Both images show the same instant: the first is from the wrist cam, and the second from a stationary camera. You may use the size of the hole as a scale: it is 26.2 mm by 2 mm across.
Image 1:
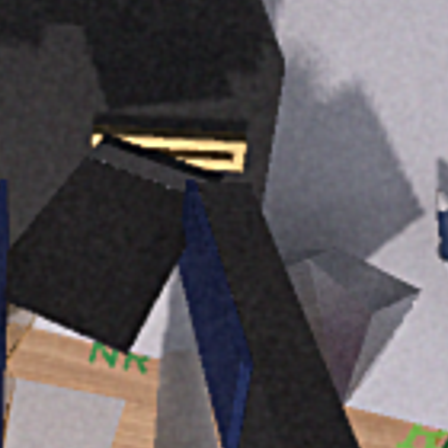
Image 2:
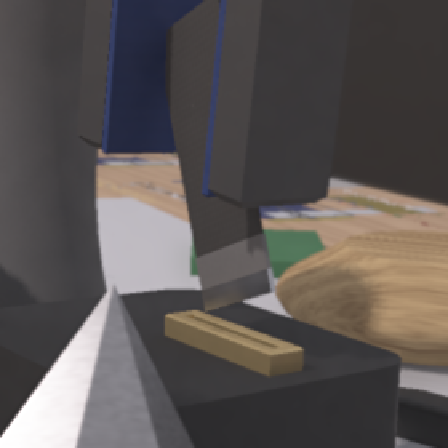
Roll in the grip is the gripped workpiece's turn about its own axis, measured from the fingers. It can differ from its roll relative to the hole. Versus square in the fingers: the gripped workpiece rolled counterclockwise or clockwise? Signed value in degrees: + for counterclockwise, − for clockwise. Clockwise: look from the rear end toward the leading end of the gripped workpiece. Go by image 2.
-7

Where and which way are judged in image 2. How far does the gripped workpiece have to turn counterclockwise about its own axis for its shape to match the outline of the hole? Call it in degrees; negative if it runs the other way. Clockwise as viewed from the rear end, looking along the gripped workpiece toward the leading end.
7

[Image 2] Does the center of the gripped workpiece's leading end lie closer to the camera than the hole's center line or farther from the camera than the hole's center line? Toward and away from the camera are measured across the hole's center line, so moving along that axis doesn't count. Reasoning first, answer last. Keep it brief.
Image 2: leading end at x=238, y=302, hole at x=231, y=329
Image 1: leading end at x=162, y=154, hole at x=167, y=153
Let g be the gap along the axis, d the offset away from image 2's camera, and s the offset to the right in image 2
s ≈ 1.1 mm
In image 2 it looks 4.9 mm out along the axis: 0.97 g + 0.24 d = 4.9
In image 1 it looks 0.2 mm out along the axis: 0.52 g - 0.6 d - 0.61 s = 0.2
Solving: g = 4.5 mm, d = 2.4 mm
Answer: farther

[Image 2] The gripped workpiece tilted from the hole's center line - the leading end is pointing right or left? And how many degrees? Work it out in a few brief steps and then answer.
Leading end at x=238, y=302
50 mm back along its center line: x=188, y=27
If it were straight, that would be at x=250, y=12
The difference has a component of 63.1 px left
At about 5.81 px/mm, that's 63.1 / 5.81 = 10.9 mm
Its rear end leans asin(10.9 / 50) = 13° that way, so its leading end points right
Answer: right, 13°

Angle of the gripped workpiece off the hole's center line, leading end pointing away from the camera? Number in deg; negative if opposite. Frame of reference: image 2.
-16

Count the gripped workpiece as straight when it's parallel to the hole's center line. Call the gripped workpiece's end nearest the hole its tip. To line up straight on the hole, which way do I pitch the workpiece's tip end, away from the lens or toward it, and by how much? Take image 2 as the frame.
Away from the lens, 16°

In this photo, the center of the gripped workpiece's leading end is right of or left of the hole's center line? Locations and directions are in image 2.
right

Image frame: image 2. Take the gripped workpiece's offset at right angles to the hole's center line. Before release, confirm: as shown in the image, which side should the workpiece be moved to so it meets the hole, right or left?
Left
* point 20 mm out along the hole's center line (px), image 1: x=171, y=209
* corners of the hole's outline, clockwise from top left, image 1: x=103, y=145, x=233, y=152, x=232, y=161, x=103, y=153
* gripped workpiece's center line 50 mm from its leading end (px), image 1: x=56, y=311
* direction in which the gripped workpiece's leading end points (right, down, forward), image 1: [0.45, -0.45, 0.77]
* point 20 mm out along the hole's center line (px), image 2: x=235, y=216
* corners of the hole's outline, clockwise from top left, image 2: x=184, y=315, x=193, y=313, x=282, y=345, x=273, y=347
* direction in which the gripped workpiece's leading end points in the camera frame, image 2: [0.19, 0.98, -0.06]
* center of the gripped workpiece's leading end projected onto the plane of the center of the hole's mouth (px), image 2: x=237, y=326
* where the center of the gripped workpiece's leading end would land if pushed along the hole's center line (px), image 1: x=162, y=143

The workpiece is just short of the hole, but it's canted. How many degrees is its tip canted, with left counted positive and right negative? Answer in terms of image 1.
-20°

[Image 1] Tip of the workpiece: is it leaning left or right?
Right.
